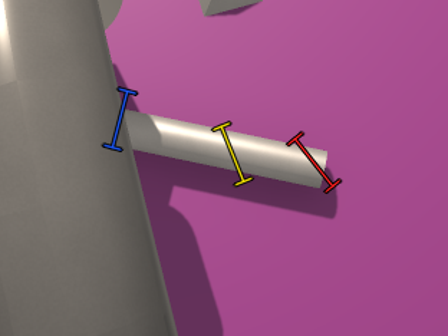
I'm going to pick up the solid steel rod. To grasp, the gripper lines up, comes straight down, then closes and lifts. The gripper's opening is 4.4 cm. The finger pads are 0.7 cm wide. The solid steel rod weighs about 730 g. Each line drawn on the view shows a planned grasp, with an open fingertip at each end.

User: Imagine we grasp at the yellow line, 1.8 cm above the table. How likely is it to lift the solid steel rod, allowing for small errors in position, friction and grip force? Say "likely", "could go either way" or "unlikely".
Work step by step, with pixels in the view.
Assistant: Open fingertips: [221, 126] and [243, 181]
Way in: clear.
The fingers overlap it by 1.0 cm from their tips.
They meet a corner or a slope.
That's too steep for friction to hold.
Answer: unlikely
